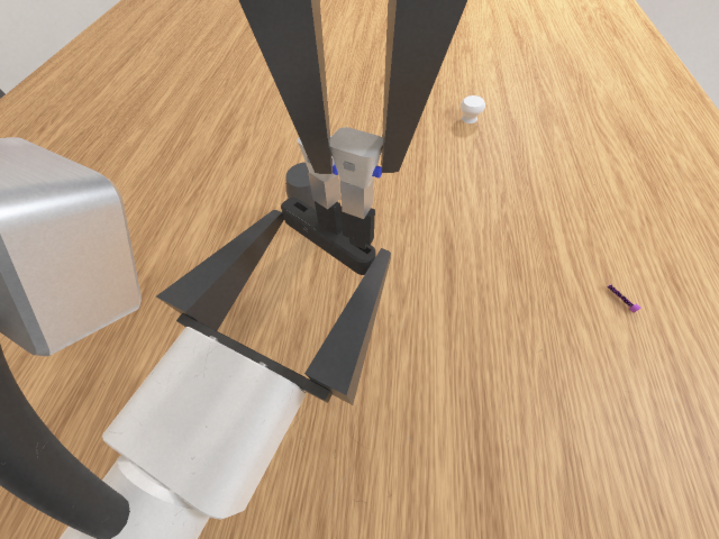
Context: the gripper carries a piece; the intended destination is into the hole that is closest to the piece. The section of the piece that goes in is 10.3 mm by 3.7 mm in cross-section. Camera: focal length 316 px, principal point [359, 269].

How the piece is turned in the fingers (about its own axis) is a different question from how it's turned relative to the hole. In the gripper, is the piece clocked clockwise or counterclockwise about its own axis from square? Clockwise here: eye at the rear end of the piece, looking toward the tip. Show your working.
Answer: Across its tip, its midline runs from [351, 242] to [365, 247]
Square in the fingers, that would run from [350, 244] to [366, 244]
So it's rolled about 26° clockwise
So: Clockwise
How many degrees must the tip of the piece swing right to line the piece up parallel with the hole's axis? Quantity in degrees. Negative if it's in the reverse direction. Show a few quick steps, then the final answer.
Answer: Tip at [358, 244]
50 mm back along its center line: [357, 182]
If it were straight, that would be at [357, 180]
The difference has a component of 0.1 px left
At about 2.07 px/mm, that's 0.1 / 2.07 = 0.0 mm
Its rear end leans asin(0.0 / 50) = 0° that way
So: 0
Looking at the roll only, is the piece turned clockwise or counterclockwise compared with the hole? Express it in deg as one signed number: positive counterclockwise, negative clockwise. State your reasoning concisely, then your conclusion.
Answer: Across its tip, its midline runs from [351, 242] to [365, 247]
Matched to the hole, that would run from [352, 240] to [364, 248]
So it's rolled about 15° counterclockwise
So: 15
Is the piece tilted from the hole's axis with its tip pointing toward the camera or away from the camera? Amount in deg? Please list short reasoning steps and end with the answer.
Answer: If it were straight, the piece would be seen about 38° from end-on
It's seen about 37° from end-on
Its rear end leans 38 - 37 = 1° toward the camera, so its tip points away from the camera
So: Away, 1°
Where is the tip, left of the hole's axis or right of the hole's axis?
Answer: Left
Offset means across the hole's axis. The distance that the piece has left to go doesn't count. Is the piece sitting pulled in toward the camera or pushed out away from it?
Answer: Pulled in toward the camera, 5.1 mm.
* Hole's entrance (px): [362, 247]
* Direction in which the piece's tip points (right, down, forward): [0.01, 0.53, 0.85]
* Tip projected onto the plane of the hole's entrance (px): [358, 254]
